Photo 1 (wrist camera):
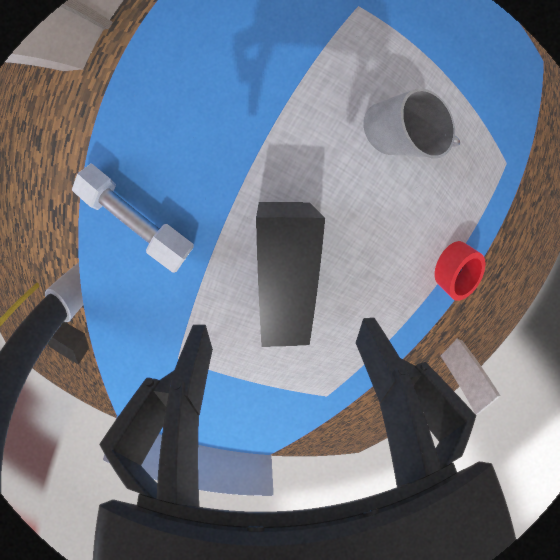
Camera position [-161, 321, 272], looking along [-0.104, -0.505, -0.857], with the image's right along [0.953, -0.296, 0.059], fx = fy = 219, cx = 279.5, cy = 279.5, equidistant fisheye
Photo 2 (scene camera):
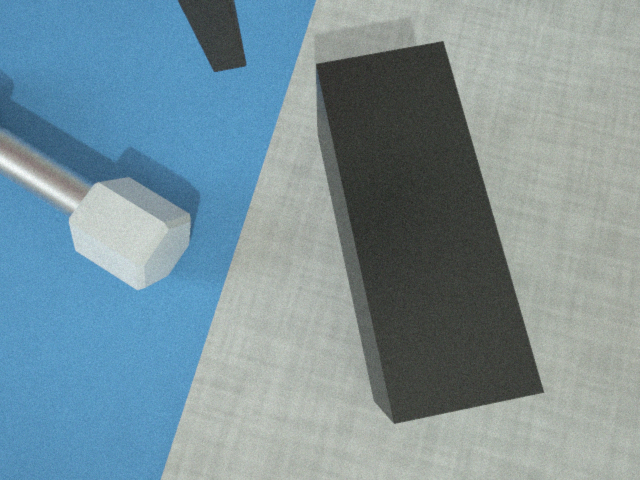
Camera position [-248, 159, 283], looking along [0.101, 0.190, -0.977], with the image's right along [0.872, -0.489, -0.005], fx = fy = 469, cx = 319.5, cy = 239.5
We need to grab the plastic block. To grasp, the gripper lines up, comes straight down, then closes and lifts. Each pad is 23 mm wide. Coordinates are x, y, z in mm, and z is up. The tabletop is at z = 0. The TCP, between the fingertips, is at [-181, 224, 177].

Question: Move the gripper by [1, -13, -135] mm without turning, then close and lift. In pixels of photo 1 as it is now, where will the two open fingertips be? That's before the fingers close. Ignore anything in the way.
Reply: [239, 260] and [321, 259]

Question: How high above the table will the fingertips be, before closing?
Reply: 42 mm

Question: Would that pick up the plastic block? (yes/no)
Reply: yes

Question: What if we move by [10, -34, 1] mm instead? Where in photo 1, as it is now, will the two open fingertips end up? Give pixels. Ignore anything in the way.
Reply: [244, 366] and [373, 356]

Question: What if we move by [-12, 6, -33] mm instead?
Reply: [201, 303] and [329, 300]
